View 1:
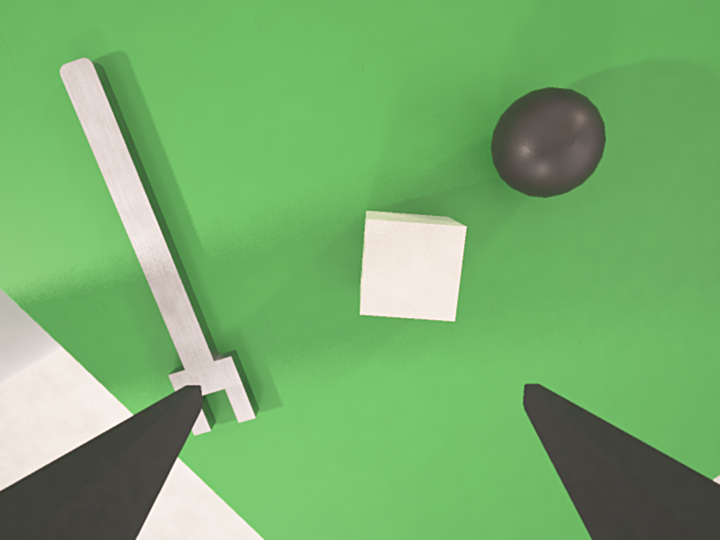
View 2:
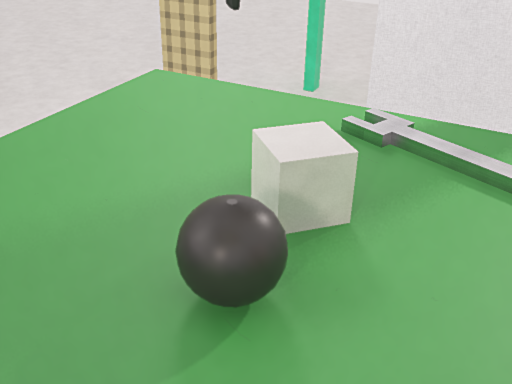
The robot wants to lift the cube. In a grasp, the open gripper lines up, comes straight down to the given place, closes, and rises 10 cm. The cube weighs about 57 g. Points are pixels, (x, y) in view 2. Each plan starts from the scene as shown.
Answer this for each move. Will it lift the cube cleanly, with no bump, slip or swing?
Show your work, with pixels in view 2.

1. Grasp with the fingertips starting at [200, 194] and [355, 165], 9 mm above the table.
Way in: clear.
The fingers overlap it by 31 mm from their tips.
Width at the pads: 39 mm
Once gripped, the pads press on it head-on.
Weight: about 57 g
Center of mass: [301, 175], 19 mm horizontally from the middle of where it's gripped
The pads can hold that.
Answer: Yes.

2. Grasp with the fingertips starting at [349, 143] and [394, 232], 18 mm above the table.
Way in: clear.
Between the pads: nothing. They close 7 mm to the side of it.
Answer: No.
